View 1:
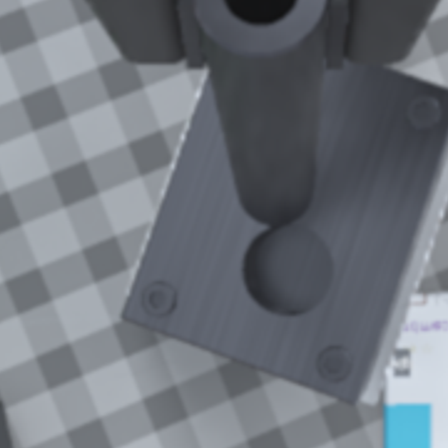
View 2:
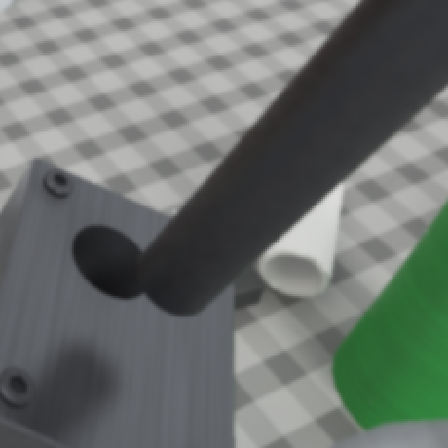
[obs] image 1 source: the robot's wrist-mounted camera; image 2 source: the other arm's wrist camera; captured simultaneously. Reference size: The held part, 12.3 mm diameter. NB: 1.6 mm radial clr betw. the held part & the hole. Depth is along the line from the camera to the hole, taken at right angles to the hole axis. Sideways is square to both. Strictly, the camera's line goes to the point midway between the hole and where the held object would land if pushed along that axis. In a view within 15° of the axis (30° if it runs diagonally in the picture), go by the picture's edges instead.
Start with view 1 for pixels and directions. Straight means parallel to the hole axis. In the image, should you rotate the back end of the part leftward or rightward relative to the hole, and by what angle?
Leftward, 6°
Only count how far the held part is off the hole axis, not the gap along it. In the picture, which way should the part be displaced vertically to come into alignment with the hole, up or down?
Down
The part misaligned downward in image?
No
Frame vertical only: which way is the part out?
Toward the top
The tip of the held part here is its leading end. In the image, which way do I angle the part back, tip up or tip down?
Tip up
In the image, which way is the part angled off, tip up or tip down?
Tip down
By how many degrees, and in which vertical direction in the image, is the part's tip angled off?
7° down
